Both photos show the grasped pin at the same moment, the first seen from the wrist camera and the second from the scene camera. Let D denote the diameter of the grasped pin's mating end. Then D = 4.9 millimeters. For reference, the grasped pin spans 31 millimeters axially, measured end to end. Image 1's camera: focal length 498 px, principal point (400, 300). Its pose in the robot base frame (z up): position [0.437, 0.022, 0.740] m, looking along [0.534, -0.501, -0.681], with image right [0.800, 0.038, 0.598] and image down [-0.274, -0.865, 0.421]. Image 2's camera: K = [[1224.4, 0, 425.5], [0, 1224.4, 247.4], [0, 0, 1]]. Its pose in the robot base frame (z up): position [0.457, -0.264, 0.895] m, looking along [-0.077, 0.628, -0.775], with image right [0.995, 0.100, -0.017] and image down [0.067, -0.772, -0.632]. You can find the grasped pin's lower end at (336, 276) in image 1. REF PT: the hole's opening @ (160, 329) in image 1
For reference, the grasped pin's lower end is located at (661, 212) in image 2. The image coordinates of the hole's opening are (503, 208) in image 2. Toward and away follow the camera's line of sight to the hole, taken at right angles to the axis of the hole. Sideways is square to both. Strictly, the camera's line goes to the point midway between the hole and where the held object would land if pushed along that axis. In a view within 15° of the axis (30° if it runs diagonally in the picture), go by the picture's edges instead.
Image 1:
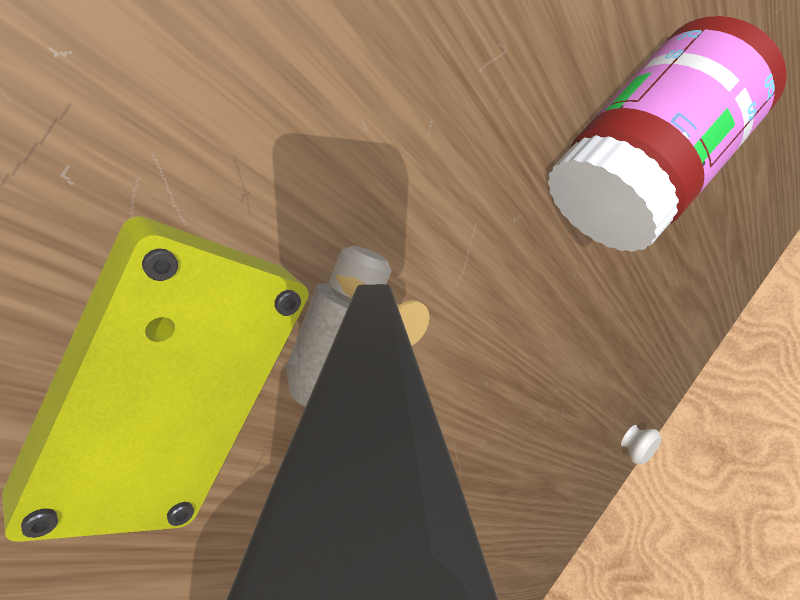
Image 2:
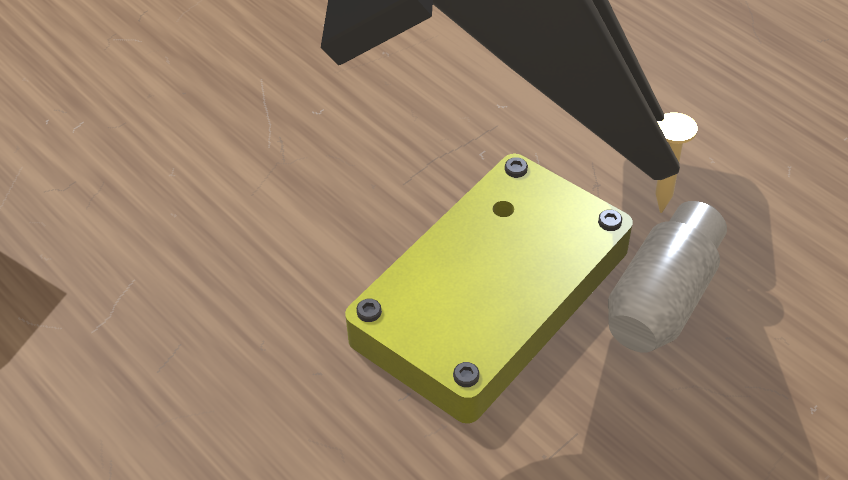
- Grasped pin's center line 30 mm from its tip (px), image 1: (406, 322)
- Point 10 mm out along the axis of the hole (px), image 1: (173, 352)
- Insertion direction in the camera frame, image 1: [-0.60, -0.42, 0.68]
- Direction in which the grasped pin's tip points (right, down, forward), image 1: [-0.59, -0.37, 0.71]
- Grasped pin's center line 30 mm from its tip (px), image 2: (675, 130)
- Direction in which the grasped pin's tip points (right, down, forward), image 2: [0.02, 0.68, 0.73]
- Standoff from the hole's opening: 1.3 mm
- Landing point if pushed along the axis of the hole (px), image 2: (660, 215)
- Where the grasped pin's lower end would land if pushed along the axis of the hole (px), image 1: (334, 274)
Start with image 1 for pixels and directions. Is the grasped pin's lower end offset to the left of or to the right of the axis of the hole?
Right
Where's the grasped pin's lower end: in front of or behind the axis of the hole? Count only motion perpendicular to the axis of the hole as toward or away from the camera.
Behind
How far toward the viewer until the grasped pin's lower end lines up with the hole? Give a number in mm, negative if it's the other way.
+20.7
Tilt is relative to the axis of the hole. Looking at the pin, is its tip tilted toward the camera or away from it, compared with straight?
away
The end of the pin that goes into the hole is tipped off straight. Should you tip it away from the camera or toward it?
toward
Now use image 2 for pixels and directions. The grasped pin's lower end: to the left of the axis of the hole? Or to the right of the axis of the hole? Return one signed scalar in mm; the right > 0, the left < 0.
+43.1
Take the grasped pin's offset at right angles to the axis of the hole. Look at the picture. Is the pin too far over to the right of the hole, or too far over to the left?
right
